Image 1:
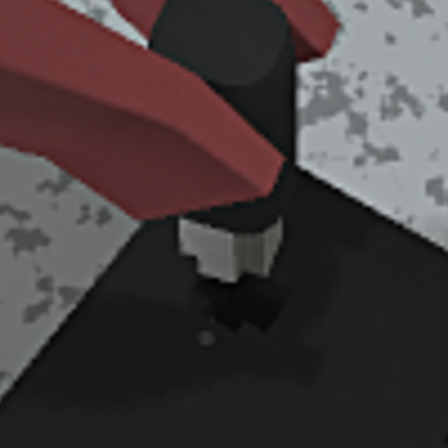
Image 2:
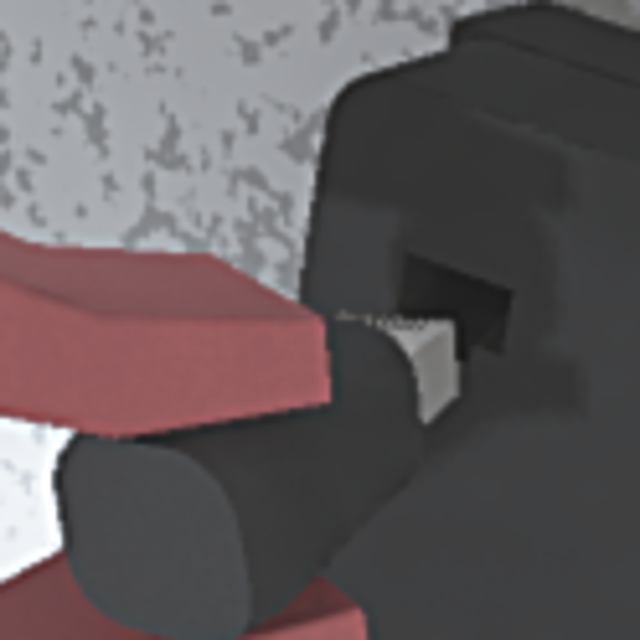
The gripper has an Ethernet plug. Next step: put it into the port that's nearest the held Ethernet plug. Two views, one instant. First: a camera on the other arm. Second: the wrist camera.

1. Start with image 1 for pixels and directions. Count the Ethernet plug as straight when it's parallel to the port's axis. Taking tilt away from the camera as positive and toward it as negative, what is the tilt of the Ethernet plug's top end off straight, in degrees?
+2°
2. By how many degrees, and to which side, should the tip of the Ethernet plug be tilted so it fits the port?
2° to the right
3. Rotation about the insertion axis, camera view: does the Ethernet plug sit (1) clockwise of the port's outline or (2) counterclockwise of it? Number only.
2
